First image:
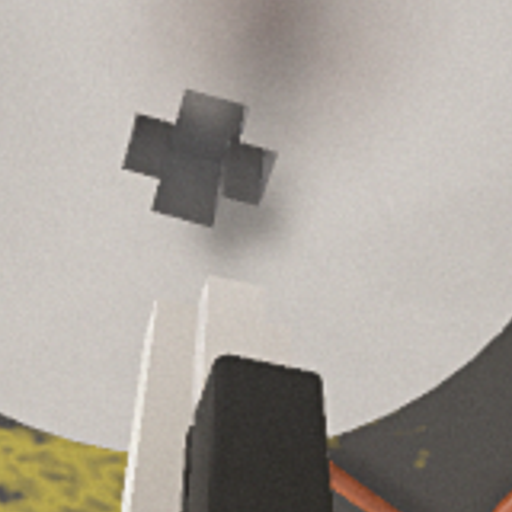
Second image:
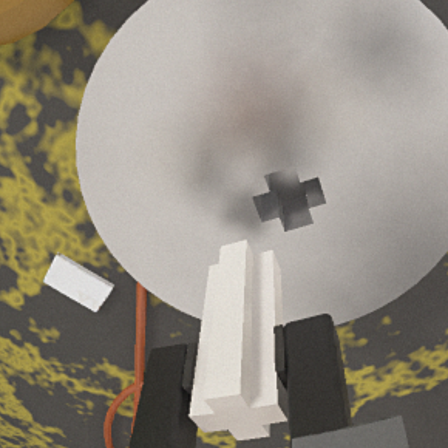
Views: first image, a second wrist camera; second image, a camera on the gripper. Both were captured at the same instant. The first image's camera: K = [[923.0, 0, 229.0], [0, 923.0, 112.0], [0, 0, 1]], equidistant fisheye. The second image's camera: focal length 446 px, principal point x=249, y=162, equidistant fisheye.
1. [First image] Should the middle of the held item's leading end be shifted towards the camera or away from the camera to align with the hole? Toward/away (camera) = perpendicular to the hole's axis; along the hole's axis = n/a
towards
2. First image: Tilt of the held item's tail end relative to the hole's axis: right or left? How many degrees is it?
right, 3 deg
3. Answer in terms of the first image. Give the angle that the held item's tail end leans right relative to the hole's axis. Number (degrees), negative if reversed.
3
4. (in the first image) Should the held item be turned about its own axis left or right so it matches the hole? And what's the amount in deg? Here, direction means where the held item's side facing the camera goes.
0 deg
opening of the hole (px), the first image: x=199, y=160
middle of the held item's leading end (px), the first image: x=217, y=332
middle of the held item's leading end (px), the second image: x=245, y=267
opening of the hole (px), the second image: x=289, y=200
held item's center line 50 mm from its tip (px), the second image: x=239, y=397
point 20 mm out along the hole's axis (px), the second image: x=293, y=231
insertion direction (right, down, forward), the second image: [0.02, -0.40, 0.91]
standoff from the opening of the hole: 17.8 mm
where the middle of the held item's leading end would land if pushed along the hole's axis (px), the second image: x=246, y=237
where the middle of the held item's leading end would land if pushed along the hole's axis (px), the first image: x=225, y=268
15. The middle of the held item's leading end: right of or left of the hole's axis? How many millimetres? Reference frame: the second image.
left, 15.7 mm
